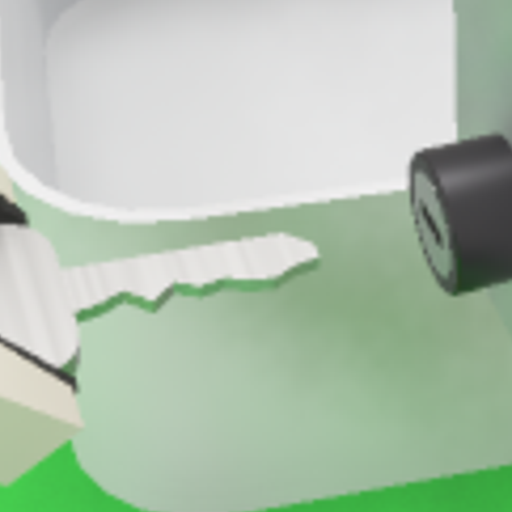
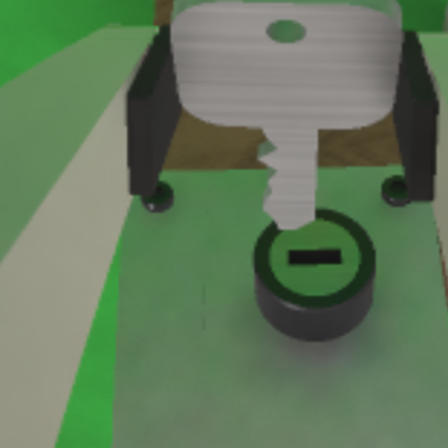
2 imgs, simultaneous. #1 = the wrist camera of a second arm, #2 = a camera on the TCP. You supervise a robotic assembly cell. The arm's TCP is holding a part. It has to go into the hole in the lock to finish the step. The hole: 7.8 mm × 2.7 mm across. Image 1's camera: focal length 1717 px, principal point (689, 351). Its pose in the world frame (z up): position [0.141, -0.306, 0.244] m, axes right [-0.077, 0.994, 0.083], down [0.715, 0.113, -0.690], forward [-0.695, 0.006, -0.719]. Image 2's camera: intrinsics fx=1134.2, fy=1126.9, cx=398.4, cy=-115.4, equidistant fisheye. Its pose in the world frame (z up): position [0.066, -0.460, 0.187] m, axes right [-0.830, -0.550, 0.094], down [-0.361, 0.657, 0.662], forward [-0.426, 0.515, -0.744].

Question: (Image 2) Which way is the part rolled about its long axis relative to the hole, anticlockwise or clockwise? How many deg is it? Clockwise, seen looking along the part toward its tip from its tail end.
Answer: Clockwise, 3°

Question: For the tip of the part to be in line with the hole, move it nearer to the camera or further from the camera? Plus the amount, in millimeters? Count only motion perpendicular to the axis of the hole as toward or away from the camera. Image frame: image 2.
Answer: Further, 3.3 mm

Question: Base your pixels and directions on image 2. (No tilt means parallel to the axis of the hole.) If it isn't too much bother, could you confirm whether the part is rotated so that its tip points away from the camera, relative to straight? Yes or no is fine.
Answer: Yes

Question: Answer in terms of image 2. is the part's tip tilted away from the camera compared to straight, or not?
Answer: yes

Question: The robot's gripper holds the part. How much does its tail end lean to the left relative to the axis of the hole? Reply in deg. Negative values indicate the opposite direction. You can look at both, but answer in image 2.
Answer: 0
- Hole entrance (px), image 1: (432, 224)
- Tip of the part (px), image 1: (316, 256)
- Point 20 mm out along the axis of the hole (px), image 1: (266, 264)
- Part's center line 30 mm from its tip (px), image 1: (39, 303)
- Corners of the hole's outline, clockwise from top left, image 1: (420, 195), (442, 237), (443, 253), (421, 212)
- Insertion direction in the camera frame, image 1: [0.90, -0.26, 0.35]
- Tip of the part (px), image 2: (287, 222)
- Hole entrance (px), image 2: (314, 257)
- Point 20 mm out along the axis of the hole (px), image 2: (315, 182)
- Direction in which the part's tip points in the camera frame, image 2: [-0.08, 0.69, 0.72]
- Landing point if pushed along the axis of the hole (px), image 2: (289, 276)
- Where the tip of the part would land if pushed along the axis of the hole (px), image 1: (442, 225)

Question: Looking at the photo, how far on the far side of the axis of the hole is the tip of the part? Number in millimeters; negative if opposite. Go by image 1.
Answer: -5.0

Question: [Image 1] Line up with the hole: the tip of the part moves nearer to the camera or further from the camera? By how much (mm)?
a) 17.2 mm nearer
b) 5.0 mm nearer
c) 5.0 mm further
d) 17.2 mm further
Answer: c

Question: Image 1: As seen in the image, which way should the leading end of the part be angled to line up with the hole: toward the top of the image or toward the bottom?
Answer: top

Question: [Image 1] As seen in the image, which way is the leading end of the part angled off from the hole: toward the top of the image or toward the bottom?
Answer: bottom
